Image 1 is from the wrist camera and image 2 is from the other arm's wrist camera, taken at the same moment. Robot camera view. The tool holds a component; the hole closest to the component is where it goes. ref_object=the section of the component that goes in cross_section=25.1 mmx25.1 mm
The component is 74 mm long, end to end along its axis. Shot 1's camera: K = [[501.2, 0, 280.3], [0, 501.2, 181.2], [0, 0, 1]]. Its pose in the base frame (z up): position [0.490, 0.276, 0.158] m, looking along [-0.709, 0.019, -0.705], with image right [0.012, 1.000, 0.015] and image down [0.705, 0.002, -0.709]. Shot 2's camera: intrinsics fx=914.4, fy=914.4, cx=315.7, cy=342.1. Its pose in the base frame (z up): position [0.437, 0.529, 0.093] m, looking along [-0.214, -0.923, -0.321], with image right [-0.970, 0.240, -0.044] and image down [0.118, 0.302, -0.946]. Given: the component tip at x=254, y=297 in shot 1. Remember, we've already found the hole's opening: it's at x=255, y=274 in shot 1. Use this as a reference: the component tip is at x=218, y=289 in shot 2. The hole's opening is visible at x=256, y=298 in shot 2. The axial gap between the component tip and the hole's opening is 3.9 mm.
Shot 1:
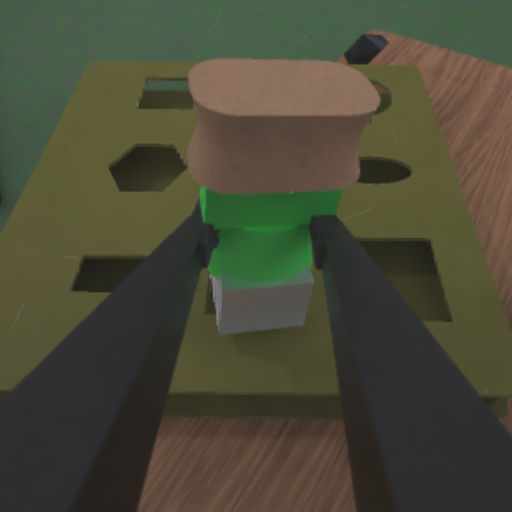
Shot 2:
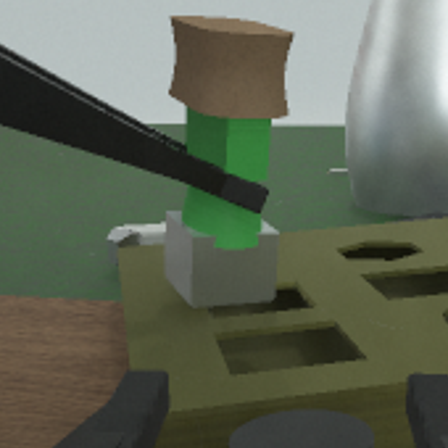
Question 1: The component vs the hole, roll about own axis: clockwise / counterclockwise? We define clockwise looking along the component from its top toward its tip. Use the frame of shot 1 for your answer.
Counterclockwise
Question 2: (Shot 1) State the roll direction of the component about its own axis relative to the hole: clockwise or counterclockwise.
Counterclockwise
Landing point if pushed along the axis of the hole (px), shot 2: x=219, y=302
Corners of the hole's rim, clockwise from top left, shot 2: x=203, y=291, x=294, y=282, x=314, y=306, x=214, y=317
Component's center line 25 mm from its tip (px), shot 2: x=222, y=206
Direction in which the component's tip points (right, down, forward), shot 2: [-0.09, 0.91, 0.40]
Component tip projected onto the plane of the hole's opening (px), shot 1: x=254, y=304
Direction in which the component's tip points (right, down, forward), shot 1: [-0.13, 0.77, 0.62]
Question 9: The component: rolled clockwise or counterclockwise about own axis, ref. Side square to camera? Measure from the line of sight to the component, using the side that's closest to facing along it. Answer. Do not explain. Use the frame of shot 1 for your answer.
Counterclockwise
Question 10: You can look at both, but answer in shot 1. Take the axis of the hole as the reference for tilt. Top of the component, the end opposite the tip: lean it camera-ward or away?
Camera-ward
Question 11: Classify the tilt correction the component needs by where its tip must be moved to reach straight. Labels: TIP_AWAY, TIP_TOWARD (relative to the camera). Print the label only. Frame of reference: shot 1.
TIP_AWAY
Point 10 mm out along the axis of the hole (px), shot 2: x=254, y=265
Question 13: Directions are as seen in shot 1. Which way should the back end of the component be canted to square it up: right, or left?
It should be canted left.
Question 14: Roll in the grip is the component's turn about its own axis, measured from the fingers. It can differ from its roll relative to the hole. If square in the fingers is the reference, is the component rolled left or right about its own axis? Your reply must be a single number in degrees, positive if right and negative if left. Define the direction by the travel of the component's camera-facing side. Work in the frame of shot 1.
13
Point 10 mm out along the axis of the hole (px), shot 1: x=254, y=256
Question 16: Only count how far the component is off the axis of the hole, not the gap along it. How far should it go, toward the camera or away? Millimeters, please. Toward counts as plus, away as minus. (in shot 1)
-11.1 mm
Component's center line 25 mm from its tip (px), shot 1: x=262, y=241
